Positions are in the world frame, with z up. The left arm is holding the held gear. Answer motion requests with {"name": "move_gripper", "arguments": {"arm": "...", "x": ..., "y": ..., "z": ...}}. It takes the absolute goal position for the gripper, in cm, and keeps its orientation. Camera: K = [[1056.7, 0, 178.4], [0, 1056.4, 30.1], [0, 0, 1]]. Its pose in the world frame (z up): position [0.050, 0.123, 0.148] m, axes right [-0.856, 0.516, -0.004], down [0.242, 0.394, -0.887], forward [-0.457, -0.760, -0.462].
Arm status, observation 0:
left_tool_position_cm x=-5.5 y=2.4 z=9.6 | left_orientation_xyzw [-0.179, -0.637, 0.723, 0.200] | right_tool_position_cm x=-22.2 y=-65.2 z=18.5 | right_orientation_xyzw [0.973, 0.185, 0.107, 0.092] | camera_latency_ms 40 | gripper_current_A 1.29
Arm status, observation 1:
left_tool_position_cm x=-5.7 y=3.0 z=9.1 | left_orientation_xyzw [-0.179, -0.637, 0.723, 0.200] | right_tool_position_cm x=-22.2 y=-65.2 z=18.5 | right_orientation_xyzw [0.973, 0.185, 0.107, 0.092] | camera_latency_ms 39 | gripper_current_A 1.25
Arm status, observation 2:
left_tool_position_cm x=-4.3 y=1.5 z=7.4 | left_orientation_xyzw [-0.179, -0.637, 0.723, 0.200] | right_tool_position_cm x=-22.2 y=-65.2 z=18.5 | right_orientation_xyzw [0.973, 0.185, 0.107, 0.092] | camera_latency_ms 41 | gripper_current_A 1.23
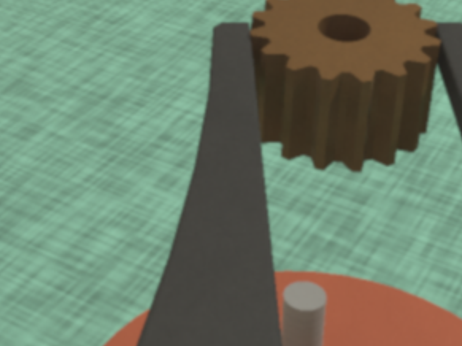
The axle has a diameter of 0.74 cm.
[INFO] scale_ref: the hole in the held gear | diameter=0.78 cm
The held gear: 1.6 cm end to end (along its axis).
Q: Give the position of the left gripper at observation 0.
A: x=-5.5 y=2.4 z=9.6

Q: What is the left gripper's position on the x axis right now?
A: -4.3

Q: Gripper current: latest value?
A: 1.23 A
